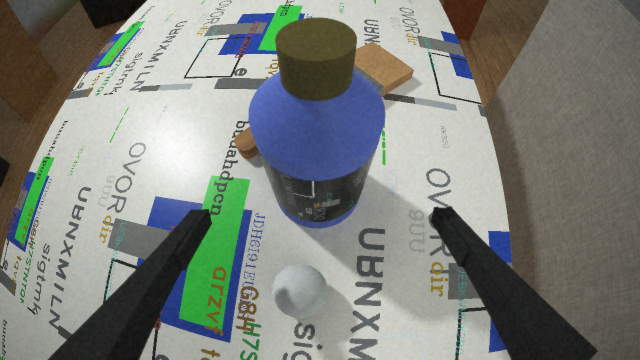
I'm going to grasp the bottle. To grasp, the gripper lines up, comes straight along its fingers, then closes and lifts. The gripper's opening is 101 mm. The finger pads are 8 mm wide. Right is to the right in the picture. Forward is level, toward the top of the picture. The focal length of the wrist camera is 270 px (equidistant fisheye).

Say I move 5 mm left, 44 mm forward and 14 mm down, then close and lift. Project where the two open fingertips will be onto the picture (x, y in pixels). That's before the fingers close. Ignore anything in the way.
[224, 150] and [402, 148]

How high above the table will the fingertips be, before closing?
52 mm

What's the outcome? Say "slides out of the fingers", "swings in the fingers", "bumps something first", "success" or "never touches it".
success
